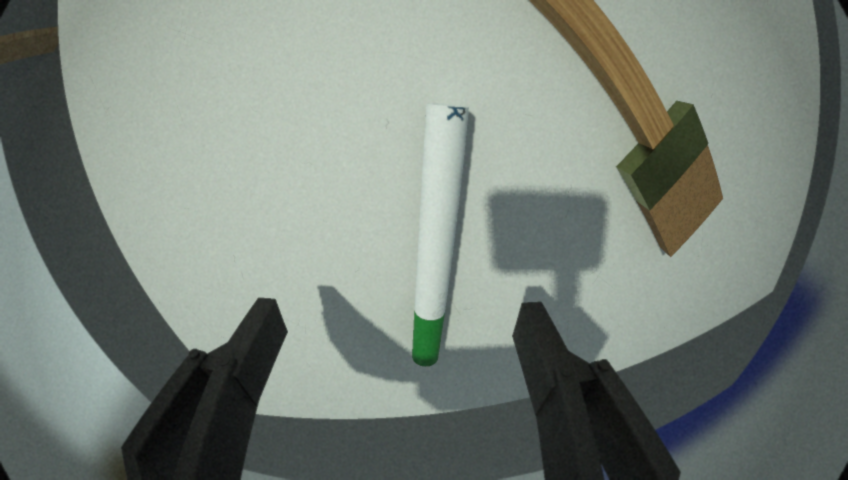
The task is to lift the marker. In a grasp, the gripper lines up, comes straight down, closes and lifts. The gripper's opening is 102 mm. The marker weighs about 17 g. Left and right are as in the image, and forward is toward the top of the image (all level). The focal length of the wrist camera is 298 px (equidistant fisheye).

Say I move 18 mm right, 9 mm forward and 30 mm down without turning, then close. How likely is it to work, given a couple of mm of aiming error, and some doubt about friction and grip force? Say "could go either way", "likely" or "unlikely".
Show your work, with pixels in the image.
Open fingertips: (331, 262) and (537, 263)
Their height above the table: 6 mm
Way in: clear.
The fingers overlap it by 10 mm from their tips.
Width at the pads: 16 mm
Once gripped, the pads press on it head-on.
Weight: about 17 g
Center of mass: (434, 262), 2 mm horizontally from the middle of where it's gripped
The pads can hold that.
Answer: likely
